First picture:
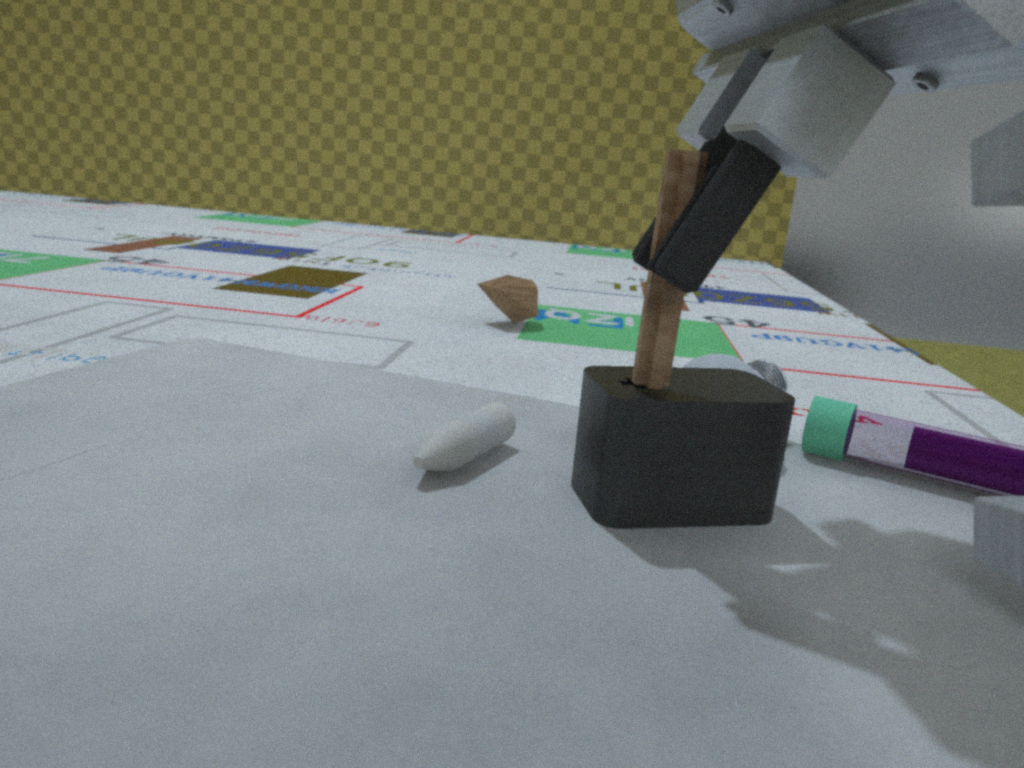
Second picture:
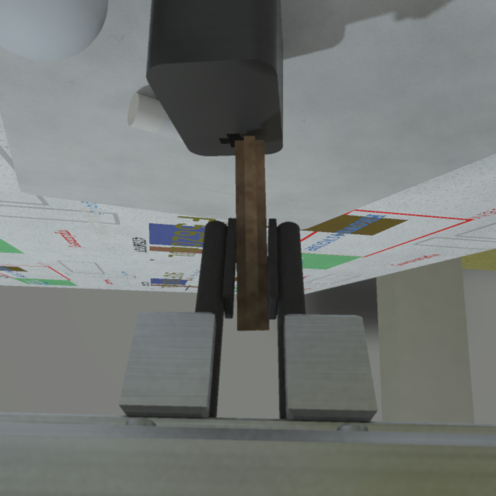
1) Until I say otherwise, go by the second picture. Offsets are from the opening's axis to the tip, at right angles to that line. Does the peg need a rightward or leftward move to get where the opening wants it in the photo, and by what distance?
Leftward, 4.2 mm
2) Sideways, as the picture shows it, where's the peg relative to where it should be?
Too far right
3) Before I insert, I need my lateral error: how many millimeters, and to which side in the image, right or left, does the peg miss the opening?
4.2 mm, right
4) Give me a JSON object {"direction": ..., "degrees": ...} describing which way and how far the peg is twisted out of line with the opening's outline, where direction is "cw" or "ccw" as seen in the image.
{"direction": "cw", "degrees": 6}
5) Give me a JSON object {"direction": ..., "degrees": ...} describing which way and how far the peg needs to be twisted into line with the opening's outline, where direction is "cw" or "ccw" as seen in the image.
{"direction": "ccw", "degrees": 6}
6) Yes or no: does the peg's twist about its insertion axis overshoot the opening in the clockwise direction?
Yes
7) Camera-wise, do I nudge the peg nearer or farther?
farther
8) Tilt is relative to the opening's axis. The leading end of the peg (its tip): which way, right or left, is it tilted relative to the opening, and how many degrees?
Left, 2°
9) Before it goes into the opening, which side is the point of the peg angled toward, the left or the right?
It's angled toward the left.
